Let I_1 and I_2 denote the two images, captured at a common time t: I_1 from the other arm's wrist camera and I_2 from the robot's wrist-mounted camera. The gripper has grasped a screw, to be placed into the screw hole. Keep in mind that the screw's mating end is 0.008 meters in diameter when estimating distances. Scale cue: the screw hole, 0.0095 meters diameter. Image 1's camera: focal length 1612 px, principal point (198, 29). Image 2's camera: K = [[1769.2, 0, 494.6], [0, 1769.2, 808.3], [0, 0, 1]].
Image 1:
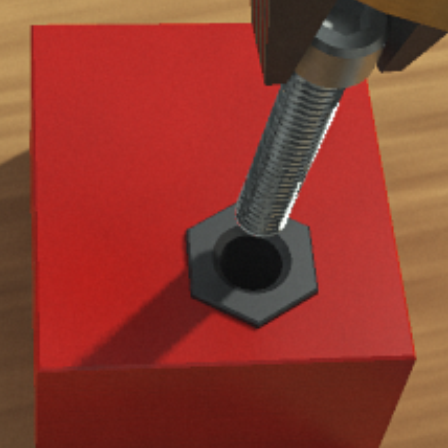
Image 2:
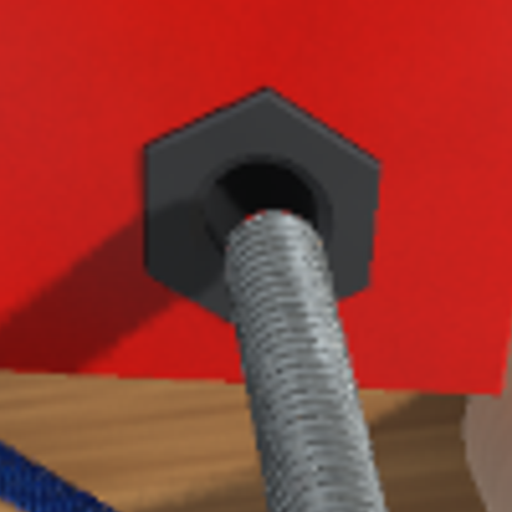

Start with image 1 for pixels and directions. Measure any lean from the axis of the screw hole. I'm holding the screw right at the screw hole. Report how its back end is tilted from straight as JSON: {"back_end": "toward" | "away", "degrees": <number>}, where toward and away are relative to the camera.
{"back_end": "toward", "degrees": 2}
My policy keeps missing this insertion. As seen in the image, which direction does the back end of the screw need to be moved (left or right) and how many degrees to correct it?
Left, 5 degrees
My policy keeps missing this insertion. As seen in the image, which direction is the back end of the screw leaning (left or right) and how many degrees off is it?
Right, 5 degrees
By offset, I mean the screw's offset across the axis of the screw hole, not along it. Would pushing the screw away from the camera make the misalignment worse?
Yes
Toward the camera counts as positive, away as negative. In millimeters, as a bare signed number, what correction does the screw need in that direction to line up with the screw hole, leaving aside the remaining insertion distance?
2.1
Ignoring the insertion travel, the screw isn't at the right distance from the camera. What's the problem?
It's too far from the camera.
